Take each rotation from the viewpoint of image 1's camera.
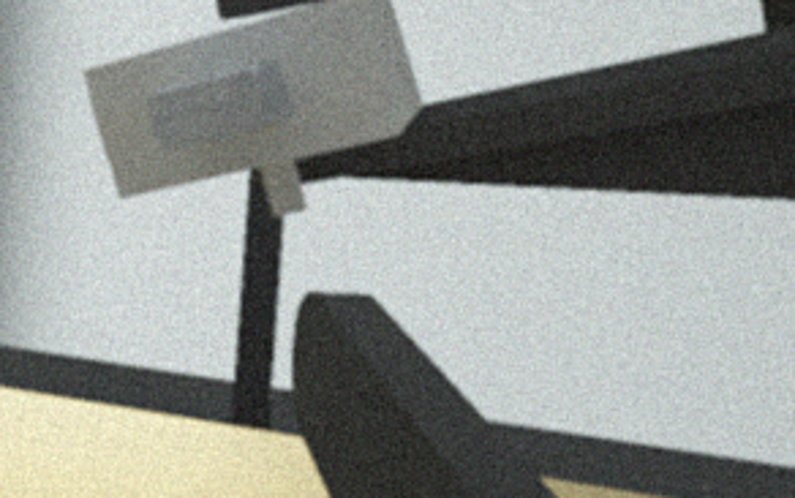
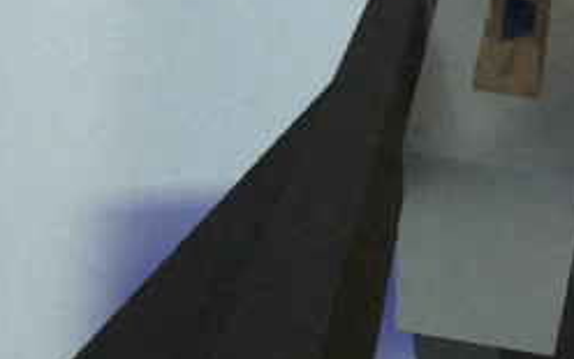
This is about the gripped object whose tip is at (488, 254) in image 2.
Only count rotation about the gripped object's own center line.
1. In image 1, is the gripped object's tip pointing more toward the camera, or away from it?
Toward
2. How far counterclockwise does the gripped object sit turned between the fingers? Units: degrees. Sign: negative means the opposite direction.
5
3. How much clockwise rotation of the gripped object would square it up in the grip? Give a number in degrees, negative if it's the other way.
5
